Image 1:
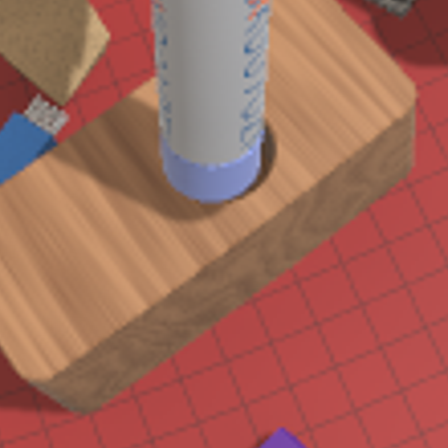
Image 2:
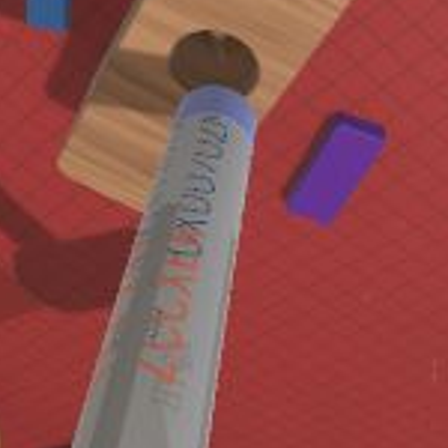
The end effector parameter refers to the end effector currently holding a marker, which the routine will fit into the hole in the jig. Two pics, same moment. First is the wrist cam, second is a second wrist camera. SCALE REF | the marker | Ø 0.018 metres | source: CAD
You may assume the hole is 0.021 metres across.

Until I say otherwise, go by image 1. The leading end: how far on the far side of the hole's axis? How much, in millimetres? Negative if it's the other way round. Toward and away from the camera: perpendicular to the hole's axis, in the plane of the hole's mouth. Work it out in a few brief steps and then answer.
Image 1: leading end at [211, 161], hole at [220, 150]
Image 2: leading end at [216, 118], hole at [213, 69]
Let g be the gap along the axis, d the offset away from image 1's camera, and s the offset to the right in image 1
s ≈ -2.3 mm
In image 1 it looks -1.4 mm out along the axis: 0.39 g + 0.92 d + 0.01 s = -1.4
In image 2 it looks 10.5 mm out along the axis: 0.63 g - 0.42 d - 0.65 s = 10.5
Solving: g = 10.4 mm, d = -5.9 mm
=> -5.9
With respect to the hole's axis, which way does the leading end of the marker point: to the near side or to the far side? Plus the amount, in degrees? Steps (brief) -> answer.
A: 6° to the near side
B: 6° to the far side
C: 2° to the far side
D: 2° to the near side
Leading end at [211, 161]
30 mm back along its center line: [211, 68]
If it were straight, that would be at [186, 94]
The difference has a component of 18.0 px to the far side
At about 5.49 px/mm, that's 18.0 / 5.49 = 3.3 mm
Its back end leans asin(3.3 / 30) = 6° that way, so its leading end points to the near side
=> A
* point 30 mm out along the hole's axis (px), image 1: [198, 85]
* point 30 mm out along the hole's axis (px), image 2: [188, 158]
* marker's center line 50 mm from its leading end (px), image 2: [183, 258]
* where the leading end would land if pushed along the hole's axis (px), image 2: [224, 90]
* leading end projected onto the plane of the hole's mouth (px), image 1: [218, 181]
